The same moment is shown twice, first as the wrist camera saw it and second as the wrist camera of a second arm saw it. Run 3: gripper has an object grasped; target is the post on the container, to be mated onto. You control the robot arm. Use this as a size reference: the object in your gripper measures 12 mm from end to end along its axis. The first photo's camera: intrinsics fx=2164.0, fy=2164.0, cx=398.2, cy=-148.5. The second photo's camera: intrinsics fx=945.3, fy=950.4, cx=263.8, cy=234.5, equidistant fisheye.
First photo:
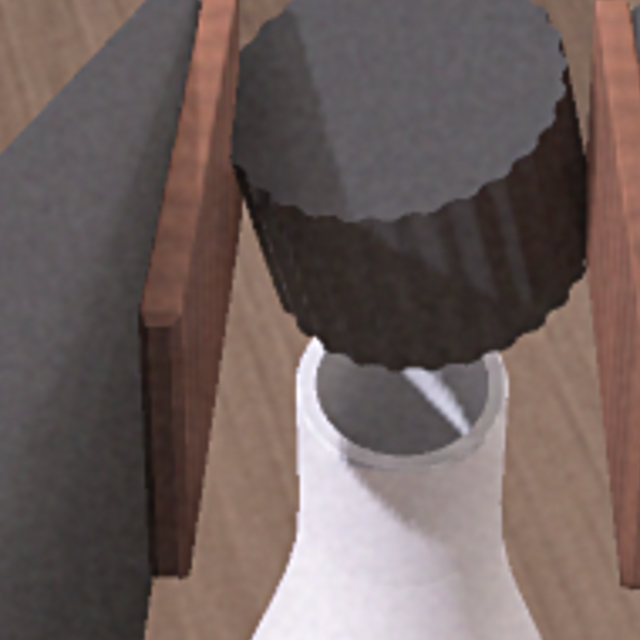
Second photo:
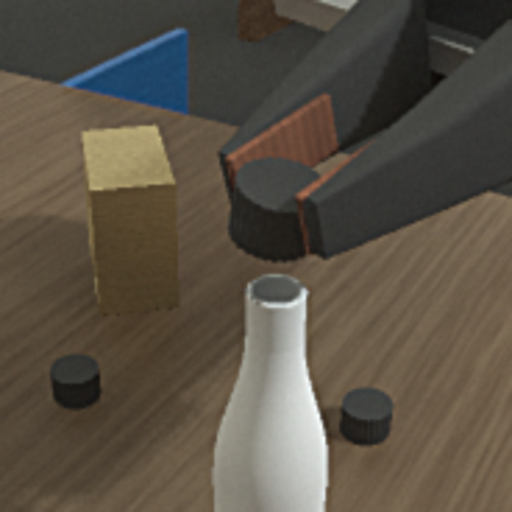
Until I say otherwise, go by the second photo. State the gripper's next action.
Swing the object's rear end 8° left and 8° away from the camera, pivoting on its lower end. Move the object 1 mm right and 1 mm towards the camera. Then slide it straight on.
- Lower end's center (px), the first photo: (432, 234)
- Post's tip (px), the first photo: (402, 381)
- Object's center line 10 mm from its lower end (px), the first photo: (399, 112)
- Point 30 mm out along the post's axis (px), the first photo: (408, 15)
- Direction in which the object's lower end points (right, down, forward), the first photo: [0.18, 0.75, 0.63]
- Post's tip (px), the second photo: (276, 290)
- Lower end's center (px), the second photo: (272, 233)
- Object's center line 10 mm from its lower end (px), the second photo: (280, 192)
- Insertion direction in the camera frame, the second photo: [-0.02, 0.87, 0.50]
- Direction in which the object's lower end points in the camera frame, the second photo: [-0.15, 0.78, 0.61]
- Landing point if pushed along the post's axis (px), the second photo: (270, 287)
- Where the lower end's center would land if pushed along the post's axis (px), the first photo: (427, 378)
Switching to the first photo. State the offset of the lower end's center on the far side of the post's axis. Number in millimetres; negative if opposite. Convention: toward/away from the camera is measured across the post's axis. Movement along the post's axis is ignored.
0
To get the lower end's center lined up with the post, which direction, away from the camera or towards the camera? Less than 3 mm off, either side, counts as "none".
none
